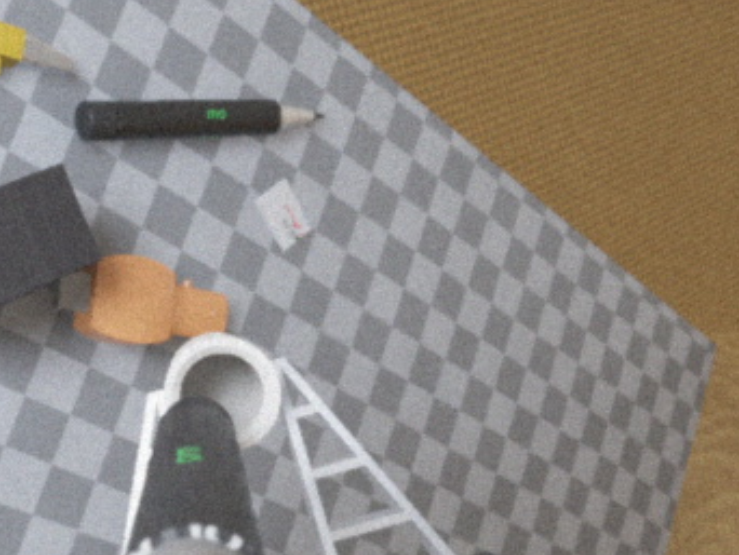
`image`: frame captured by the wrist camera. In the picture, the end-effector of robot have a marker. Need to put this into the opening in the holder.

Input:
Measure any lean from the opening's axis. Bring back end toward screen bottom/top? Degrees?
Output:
Toward screen top, 2°
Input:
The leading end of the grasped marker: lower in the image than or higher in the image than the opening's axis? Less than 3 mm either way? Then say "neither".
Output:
lower
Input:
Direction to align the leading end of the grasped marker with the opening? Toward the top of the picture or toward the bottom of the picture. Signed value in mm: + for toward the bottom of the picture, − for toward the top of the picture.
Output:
-7.2
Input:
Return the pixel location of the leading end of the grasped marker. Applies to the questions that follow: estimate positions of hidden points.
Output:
[196, 434]
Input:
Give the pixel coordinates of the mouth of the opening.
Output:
[222, 395]
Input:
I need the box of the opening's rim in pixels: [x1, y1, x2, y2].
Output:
[179, 353, 265, 438]
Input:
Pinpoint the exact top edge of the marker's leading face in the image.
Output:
[196, 399]
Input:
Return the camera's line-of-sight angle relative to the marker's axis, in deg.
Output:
10
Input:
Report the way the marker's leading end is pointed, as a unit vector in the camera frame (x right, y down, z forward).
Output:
[0.00, -0.13, 0.99]
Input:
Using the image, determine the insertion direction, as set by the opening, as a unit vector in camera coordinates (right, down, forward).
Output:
[-0.01, -0.09, 1.00]
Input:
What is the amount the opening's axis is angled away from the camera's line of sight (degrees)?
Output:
6
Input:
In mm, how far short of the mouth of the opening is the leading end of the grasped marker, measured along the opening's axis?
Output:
Hard to tell when looking along the axis: about 13 to 38 mm. A side view would help.
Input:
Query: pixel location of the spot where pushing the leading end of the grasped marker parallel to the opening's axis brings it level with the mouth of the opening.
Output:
[195, 423]
